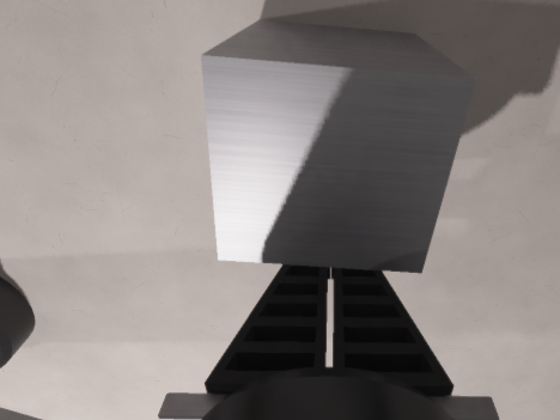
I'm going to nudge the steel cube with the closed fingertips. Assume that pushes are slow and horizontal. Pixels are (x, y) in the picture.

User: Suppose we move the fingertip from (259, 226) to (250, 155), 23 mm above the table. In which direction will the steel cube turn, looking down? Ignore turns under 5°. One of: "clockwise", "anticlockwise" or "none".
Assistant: clockwise
